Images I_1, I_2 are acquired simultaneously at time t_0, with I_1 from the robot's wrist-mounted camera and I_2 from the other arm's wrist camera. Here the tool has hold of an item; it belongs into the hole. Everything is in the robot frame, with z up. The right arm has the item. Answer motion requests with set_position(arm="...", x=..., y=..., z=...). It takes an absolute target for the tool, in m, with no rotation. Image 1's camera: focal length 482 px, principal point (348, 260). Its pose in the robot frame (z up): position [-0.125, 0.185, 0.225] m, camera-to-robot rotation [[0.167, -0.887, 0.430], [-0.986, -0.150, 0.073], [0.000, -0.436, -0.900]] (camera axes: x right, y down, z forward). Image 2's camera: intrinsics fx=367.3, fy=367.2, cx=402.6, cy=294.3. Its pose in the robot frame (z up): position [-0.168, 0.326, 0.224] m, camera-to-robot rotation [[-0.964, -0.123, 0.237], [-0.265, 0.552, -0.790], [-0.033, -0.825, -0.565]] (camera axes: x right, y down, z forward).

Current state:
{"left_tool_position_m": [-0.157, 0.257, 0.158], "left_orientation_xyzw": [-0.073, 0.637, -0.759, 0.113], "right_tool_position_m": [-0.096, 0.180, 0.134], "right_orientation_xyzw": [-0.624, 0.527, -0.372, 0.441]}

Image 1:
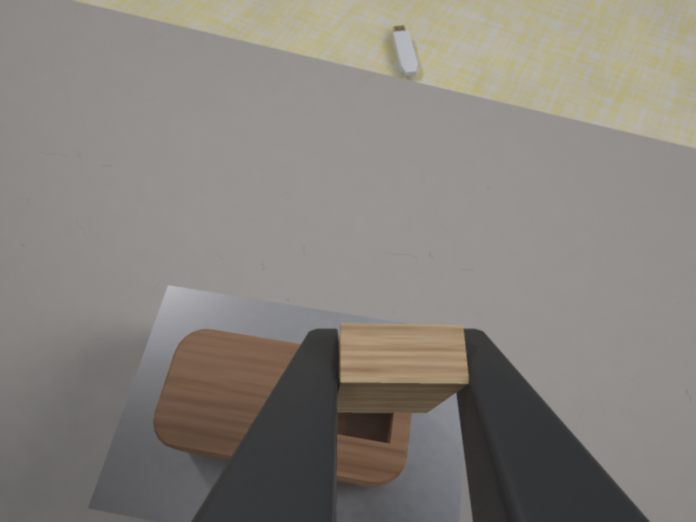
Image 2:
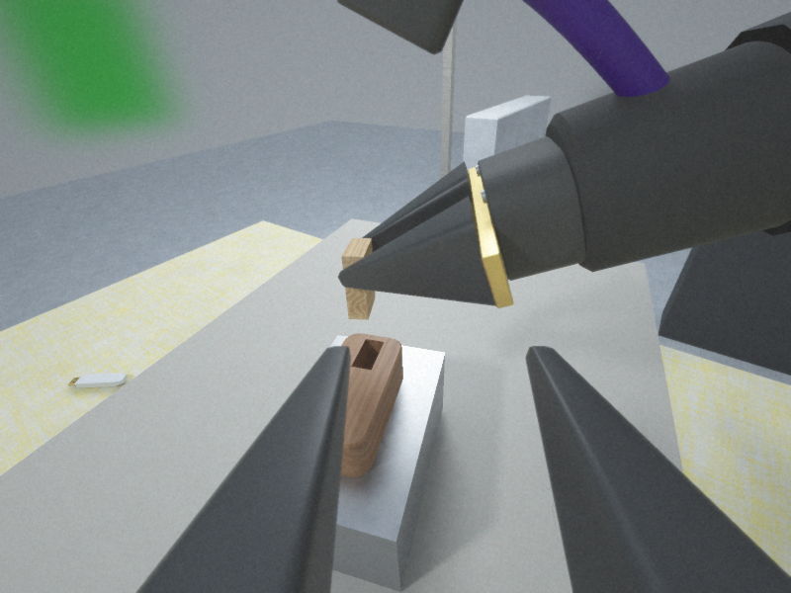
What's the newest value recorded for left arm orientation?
[-0.073, 0.637, -0.759, 0.113]
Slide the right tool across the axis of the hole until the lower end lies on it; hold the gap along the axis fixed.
set_position(arm="right", x=-0.099, y=0.186, z=0.134)
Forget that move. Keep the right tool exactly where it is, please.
set_position(arm="right", x=-0.096, y=0.180, z=0.134)
